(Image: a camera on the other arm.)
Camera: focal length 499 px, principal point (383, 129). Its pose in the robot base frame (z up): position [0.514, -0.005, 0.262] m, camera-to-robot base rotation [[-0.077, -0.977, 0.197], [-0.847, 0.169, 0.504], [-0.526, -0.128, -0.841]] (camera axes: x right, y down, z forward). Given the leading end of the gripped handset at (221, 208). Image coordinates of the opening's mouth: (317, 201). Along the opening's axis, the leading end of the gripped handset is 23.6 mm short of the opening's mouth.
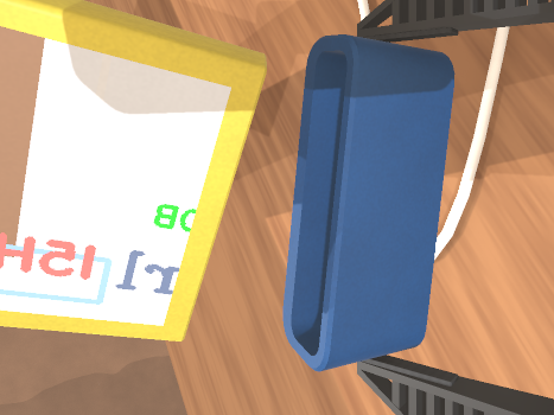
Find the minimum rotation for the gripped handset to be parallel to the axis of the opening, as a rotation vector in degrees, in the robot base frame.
[11, -13, 5]
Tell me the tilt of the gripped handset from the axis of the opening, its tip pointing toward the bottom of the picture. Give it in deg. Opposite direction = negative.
+13
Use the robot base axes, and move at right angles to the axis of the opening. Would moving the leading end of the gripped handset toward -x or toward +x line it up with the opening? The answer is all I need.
+x
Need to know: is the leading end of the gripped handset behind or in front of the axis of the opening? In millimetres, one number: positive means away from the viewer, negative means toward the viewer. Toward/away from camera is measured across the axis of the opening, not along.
-3
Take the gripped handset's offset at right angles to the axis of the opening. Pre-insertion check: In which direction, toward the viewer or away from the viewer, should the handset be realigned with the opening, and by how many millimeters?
Away from the viewer, 3 mm
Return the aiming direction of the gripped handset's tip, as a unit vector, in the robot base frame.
[-0.24, -0.55, -0.80]
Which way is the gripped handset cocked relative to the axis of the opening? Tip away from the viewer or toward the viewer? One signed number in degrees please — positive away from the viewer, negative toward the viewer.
-12
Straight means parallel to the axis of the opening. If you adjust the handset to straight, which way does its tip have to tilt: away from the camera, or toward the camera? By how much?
Away from the camera, 12 degrees
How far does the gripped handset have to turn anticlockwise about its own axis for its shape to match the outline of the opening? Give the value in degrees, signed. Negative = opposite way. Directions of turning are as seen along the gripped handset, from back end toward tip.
+22
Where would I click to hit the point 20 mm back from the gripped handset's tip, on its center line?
(115, 189)
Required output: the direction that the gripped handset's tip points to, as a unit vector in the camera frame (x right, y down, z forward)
[0.91, 0.24, 0.35]
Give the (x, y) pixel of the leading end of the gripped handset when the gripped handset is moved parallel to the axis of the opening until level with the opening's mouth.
(323, 204)
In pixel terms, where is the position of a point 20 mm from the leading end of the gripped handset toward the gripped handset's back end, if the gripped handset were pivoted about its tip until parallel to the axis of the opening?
(111, 212)
